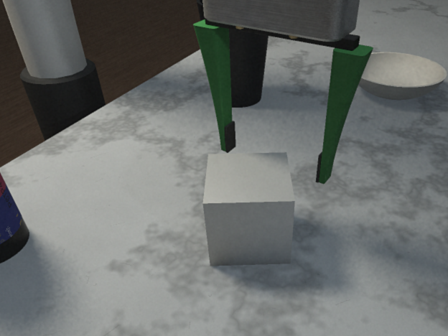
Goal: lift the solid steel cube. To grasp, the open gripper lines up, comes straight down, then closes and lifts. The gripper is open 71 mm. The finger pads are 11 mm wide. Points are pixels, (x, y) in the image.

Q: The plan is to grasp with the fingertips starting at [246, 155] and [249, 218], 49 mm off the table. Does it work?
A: Yes
